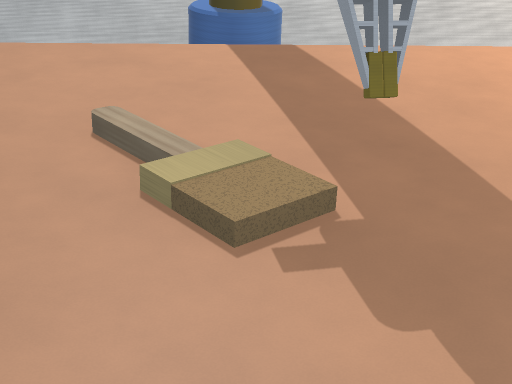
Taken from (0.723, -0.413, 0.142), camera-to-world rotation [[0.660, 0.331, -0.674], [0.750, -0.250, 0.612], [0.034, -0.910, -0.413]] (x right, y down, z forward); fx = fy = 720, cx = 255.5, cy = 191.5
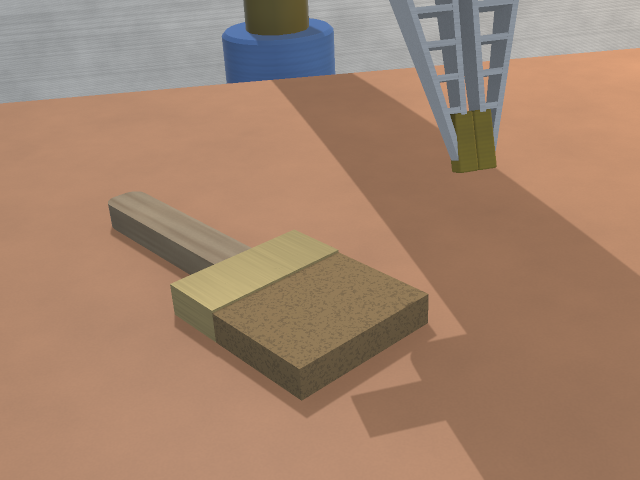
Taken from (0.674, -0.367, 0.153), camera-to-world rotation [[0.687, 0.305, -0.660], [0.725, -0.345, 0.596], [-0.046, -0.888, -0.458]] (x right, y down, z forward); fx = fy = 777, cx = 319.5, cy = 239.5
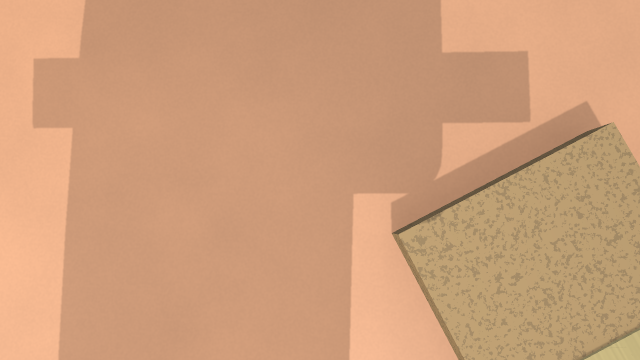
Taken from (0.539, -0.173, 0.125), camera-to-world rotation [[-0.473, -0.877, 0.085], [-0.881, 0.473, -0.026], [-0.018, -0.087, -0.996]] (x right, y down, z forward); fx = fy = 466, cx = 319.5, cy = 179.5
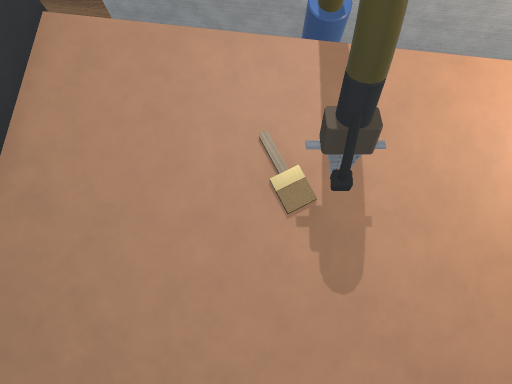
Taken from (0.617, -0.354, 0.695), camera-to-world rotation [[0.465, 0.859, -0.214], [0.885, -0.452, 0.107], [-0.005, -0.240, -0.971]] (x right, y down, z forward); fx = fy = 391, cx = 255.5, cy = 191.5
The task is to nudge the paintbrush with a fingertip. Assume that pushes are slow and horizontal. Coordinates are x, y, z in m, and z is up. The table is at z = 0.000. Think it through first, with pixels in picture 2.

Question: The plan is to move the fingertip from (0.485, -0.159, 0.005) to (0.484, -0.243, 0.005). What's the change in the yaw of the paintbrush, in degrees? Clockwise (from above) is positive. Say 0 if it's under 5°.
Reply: Center of mass: (251, 278)
Path: (388, 246) to (220, 330)
Looking along the push, its line passes 0.018 m left of the center of mass.
Pushing on the left turns it clockwise.
Answer: 37
